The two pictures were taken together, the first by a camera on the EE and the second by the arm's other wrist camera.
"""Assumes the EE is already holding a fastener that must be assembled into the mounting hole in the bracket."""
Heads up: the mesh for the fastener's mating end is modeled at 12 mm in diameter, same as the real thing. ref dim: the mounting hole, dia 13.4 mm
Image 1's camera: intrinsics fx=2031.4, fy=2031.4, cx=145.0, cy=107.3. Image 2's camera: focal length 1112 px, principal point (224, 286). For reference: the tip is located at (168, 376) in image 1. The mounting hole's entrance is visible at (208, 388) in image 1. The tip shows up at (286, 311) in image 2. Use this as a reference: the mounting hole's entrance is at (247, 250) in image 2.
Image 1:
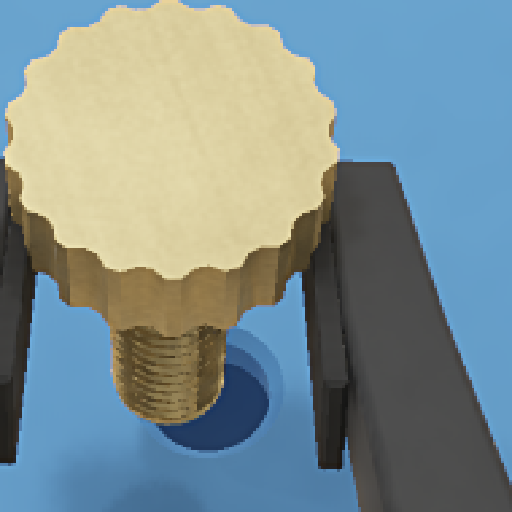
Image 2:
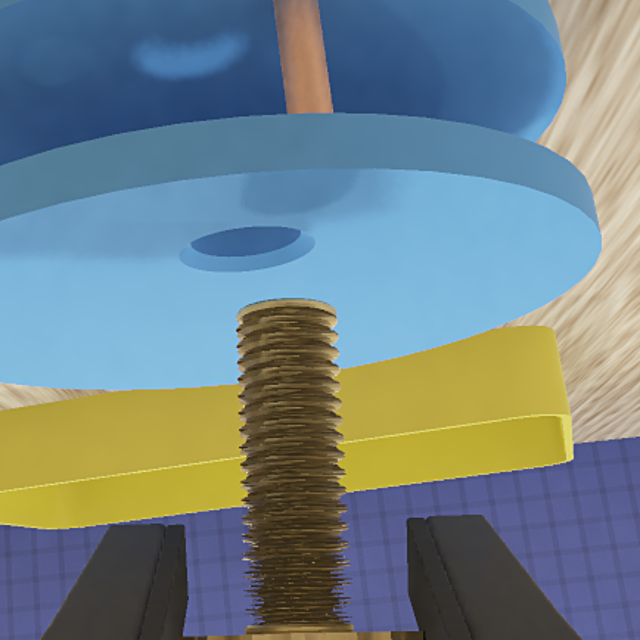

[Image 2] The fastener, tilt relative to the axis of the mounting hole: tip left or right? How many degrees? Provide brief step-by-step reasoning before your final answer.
Tip at (286, 311)
30 mm back along its center line: (297, 581)
If it were straight, that would be at (318, 580)
The difference has a component of 20.9 px left
At about 9.36 px/mm, that's 20.9 / 9.36 = 2.2 mm
Its rear end leans asin(2.2 / 30) = 4° that way, so its tip points right
=> 4 degrees right
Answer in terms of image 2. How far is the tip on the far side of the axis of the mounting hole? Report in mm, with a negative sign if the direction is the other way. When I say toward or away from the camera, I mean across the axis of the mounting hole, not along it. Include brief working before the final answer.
Image 2: tip at (286, 311), mounting hole at (247, 250)
Image 1: tip at (168, 376), mounting hole at (208, 388)
Let g be the gap along the axis, d the offset away from image 2's camera, and s the offset to the right in image 2
s ≈ 3.7 mm
In image 2 it looks 7.5 mm out along the axis: 0.95 g + 0.32 d = 7.5
In image 1 it looks 1.8 mm out along the axis: 0.47 g + 0.88 d + 0.07 s = 1.8
Solving: g = 8.9 mm, d = -3.0 mm
=> -3.0
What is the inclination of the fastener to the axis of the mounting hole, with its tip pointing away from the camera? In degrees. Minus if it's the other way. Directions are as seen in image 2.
1
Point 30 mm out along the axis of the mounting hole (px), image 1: (191, 243)
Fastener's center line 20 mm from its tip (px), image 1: (169, 280)
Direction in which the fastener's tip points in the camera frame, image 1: [0.00, 0.57, 0.82]
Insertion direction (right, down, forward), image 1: [0.08, 0.58, 0.81]
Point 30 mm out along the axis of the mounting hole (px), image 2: (274, 502)
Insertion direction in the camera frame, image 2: [-0.10, -0.95, 0.29]
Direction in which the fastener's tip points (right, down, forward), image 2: [-0.02, -0.95, 0.30]
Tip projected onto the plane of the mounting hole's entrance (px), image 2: (277, 238)
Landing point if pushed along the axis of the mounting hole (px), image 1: (174, 415)
